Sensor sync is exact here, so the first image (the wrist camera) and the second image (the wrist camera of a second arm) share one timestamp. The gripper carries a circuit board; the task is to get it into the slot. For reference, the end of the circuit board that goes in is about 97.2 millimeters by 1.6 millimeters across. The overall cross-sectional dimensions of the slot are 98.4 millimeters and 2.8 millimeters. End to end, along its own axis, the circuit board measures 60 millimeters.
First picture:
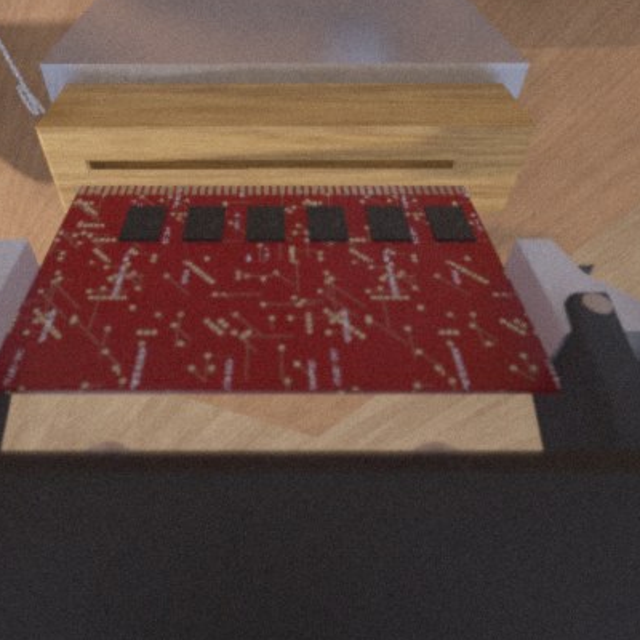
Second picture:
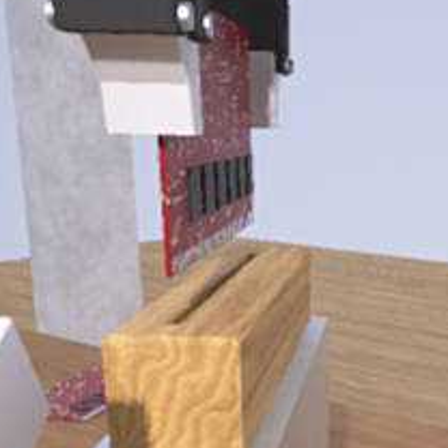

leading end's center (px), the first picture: (271, 187)
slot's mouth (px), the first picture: (271, 166)
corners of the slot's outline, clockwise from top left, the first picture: (93, 162), (449, 161), (447, 170), (95, 170)
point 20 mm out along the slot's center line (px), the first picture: (271, 211)
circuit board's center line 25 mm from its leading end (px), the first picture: (271, 253)
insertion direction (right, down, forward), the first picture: [0.00, -0.68, 0.74]
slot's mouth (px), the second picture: (220, 281)
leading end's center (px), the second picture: (219, 244)
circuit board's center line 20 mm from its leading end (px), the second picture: (216, 169)
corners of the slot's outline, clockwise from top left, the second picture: (166, 322), (247, 253), (256, 254), (179, 322)
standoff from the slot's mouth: 10.2 mm
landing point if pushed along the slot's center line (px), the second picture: (220, 280)
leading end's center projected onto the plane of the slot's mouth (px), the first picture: (271, 165)
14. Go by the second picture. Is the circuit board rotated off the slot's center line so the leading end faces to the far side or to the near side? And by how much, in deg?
0°
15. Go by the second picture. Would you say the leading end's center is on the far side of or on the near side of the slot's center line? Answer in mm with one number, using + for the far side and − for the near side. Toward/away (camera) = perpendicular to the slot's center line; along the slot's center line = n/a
+0.1
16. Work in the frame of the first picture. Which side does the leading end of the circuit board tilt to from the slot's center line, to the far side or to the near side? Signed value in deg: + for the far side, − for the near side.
0
